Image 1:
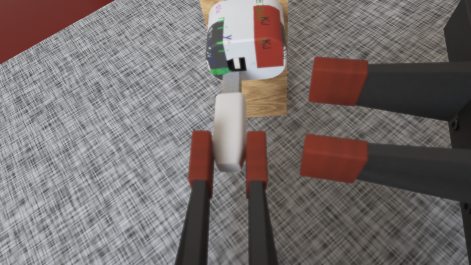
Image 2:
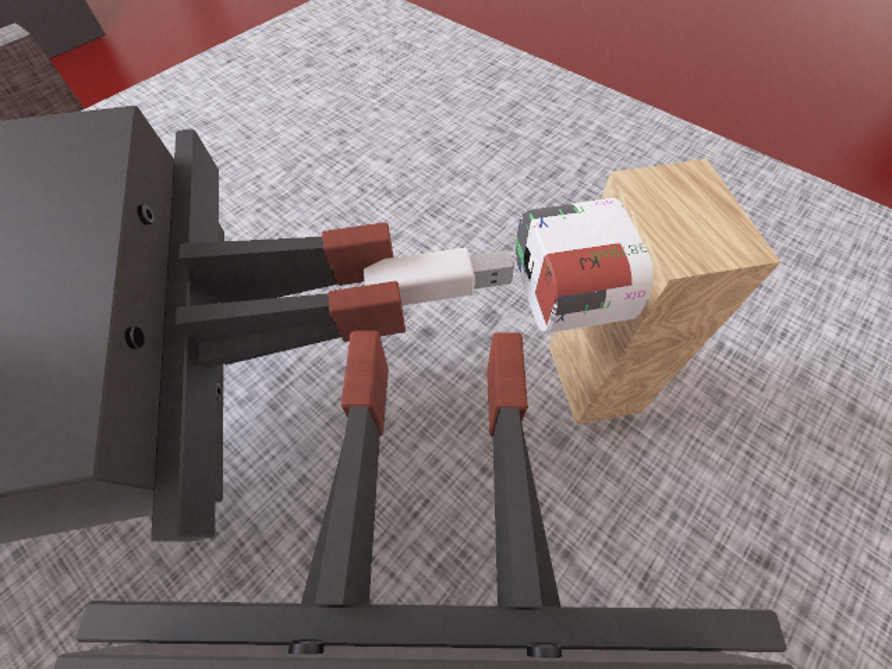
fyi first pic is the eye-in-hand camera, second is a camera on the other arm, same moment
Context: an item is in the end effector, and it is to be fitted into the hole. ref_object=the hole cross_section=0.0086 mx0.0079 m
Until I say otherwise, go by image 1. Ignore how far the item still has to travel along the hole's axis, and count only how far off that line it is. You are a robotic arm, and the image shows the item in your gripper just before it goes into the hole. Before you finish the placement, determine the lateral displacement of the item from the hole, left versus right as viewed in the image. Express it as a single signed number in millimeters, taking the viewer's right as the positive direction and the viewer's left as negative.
-1.8 mm

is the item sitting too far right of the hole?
no

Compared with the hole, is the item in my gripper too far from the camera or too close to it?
It's too far from the camera.

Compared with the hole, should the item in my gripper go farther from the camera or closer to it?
It should go closer to the camera.

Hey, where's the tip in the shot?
(232, 77)

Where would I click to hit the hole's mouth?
(236, 64)

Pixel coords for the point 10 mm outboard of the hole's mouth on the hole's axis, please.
(236, 82)

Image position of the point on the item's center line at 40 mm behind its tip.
(229, 161)

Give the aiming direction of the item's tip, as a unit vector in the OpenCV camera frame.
[0.02, -0.87, 0.50]

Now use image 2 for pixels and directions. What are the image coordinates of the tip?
(510, 265)

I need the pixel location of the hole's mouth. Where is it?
(528, 262)

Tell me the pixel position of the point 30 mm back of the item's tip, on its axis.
(409, 280)

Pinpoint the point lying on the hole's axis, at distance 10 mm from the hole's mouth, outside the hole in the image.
(494, 267)

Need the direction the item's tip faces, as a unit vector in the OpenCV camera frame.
[0.98, -0.15, 0.08]

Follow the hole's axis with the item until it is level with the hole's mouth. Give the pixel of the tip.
(524, 263)

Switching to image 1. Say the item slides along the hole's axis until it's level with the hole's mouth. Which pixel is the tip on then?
(232, 70)
